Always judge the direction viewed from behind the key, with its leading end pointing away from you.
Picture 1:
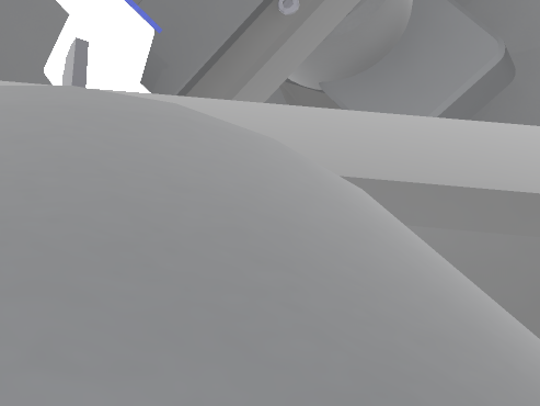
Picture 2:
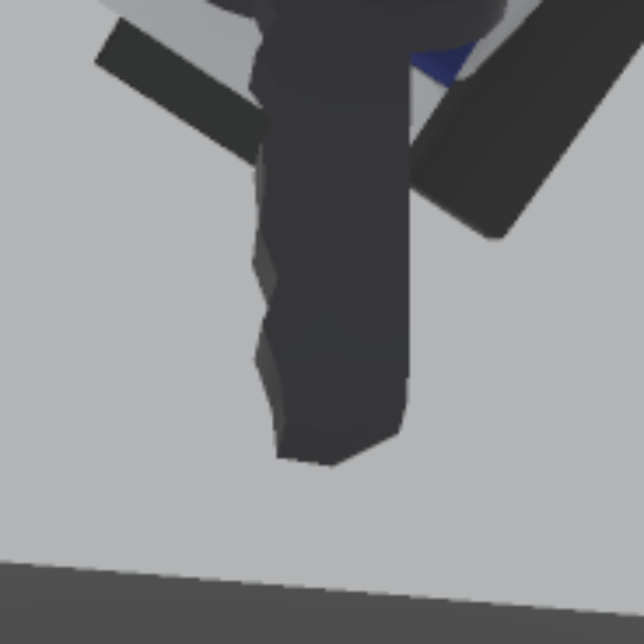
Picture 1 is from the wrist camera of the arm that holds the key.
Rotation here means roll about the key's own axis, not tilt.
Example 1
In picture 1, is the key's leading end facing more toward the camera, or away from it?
Away

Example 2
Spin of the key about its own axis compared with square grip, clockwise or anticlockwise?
Clockwise

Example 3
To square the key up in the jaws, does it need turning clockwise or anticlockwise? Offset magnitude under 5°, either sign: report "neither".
Anticlockwise
